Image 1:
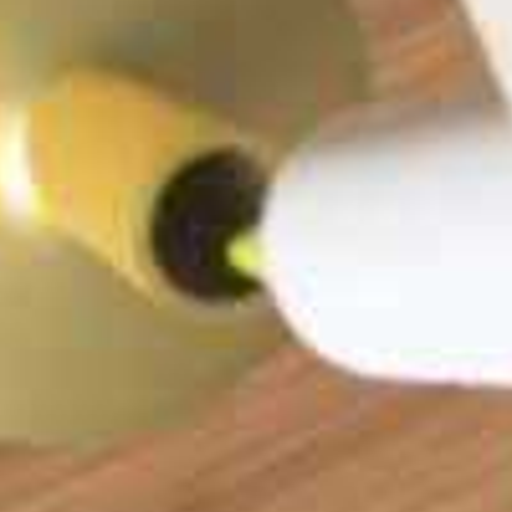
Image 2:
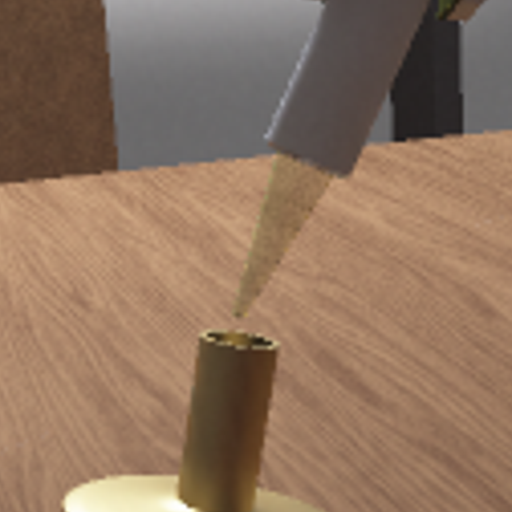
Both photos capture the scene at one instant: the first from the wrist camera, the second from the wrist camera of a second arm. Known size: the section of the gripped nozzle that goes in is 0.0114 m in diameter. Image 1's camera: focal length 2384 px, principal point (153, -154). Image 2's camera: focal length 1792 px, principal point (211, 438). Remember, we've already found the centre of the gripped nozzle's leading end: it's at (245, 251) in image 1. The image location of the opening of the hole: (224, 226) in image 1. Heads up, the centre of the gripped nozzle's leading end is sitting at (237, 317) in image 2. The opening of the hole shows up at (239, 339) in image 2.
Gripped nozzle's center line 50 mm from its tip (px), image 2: (349, 65)
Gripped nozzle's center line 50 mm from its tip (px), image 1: (503, 227)
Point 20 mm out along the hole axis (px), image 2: (255, 233)
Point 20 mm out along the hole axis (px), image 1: (324, 290)
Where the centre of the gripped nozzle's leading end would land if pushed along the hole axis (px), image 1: (226, 239)
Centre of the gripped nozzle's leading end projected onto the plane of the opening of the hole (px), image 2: (233, 338)
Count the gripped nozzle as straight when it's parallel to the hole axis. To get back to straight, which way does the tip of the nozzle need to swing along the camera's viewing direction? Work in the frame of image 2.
Away from the camera
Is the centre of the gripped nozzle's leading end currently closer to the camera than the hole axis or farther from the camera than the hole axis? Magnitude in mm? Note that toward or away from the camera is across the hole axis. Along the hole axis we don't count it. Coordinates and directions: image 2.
0 mm
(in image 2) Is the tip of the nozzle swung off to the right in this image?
No.
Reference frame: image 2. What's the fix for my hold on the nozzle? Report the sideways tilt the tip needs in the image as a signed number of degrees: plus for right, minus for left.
15°
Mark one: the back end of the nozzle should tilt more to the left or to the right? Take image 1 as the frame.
right
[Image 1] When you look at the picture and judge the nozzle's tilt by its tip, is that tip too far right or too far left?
The tip is too far right.
